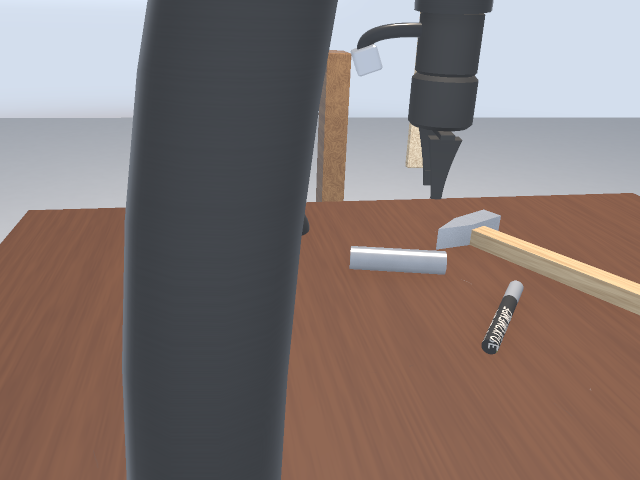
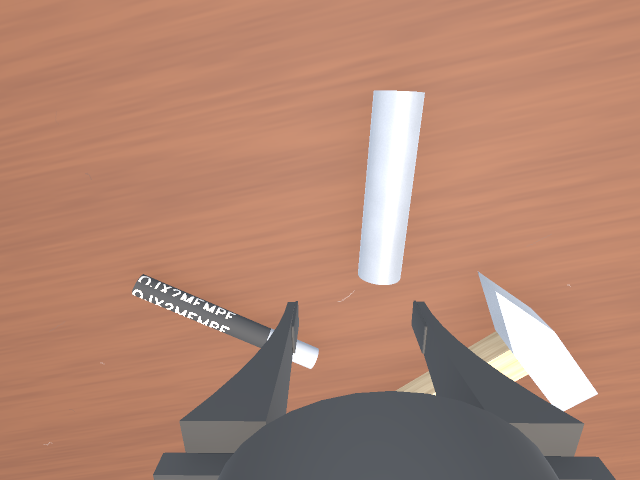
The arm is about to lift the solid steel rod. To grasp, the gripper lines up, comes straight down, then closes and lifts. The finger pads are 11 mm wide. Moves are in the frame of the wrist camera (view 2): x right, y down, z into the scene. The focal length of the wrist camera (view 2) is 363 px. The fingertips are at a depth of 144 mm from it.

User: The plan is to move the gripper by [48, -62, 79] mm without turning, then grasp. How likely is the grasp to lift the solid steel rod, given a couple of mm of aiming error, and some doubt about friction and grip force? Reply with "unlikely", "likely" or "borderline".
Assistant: unlikely

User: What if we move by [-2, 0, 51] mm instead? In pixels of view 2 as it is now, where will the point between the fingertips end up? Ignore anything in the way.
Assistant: [342, 293]

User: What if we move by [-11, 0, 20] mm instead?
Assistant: [327, 304]

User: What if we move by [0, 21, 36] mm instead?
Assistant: [348, 340]

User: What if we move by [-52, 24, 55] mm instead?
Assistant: [249, 336]
